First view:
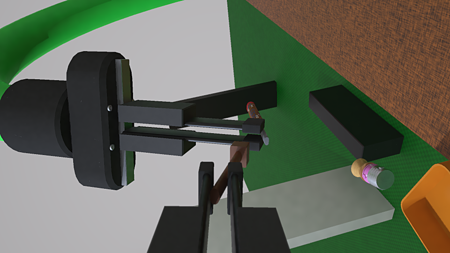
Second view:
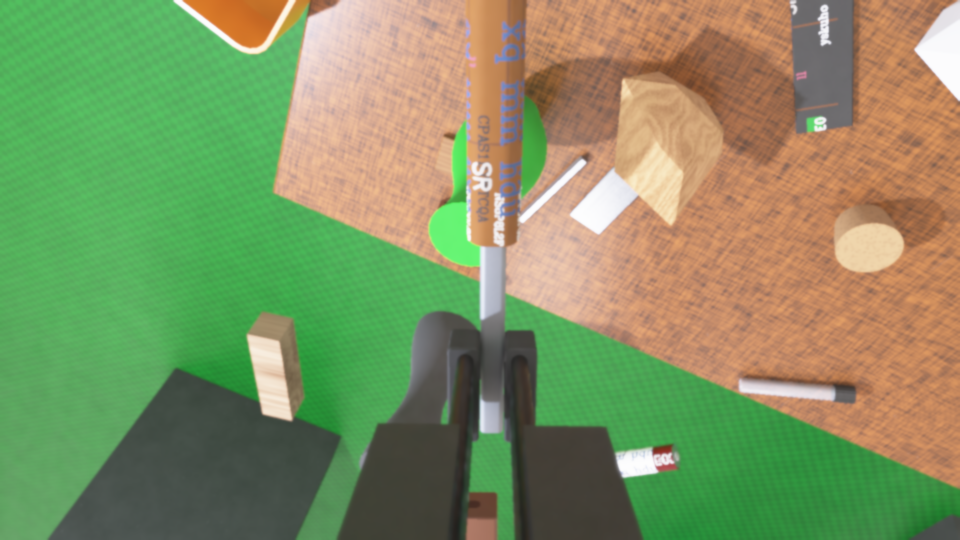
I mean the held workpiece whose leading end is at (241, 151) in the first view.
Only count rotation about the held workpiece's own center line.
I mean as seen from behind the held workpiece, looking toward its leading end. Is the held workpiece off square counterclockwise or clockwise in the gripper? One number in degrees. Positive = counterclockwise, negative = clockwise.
0
